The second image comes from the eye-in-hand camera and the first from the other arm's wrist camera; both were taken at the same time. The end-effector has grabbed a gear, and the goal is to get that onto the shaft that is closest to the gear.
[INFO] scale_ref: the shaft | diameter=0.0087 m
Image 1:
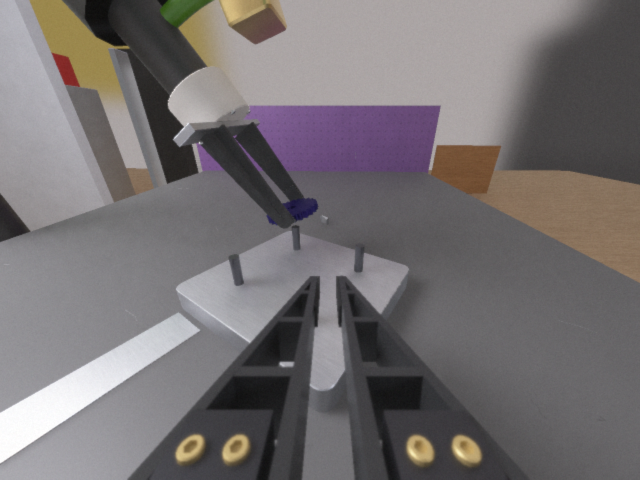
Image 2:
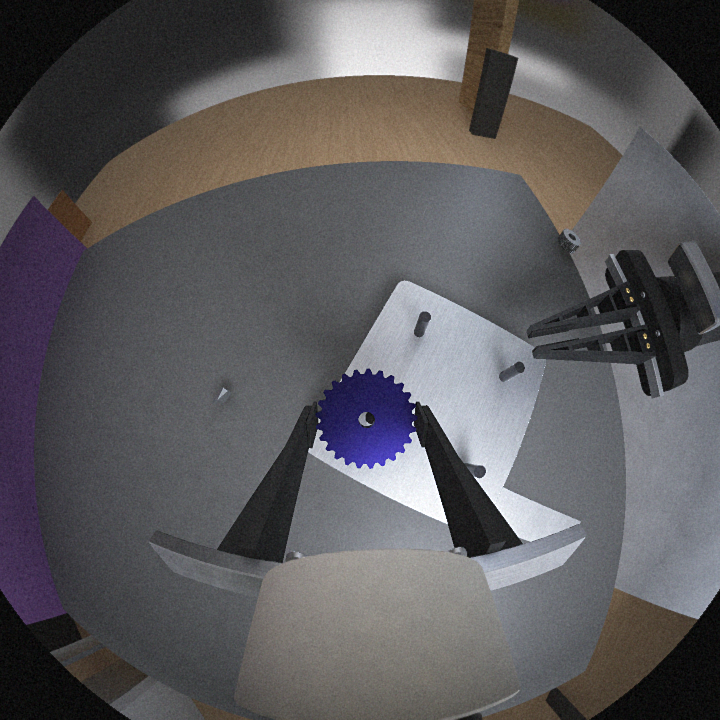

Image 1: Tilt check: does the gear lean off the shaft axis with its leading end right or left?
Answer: right
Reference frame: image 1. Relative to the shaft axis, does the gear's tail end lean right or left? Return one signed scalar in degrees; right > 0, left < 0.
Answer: -14
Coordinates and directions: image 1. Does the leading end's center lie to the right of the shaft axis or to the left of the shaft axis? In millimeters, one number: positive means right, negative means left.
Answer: -1.0
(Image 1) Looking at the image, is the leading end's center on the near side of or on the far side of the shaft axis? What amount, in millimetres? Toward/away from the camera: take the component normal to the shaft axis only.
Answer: far side, 3.8 mm
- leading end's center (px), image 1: (293, 213)
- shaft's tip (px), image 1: (295, 226)
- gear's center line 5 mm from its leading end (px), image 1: (292, 209)
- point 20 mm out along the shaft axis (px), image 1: (294, 209)
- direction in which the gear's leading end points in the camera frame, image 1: [0.23, 0.86, 0.46]
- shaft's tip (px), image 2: (372, 417)
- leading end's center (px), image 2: (366, 418)
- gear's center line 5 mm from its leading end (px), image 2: (366, 419)
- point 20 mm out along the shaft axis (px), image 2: (372, 413)
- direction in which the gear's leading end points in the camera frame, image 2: [-0.01, 0.08, 1.00]
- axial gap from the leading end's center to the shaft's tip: 14.1 mm
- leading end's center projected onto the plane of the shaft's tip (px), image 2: (366, 420)
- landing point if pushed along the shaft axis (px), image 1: (294, 225)
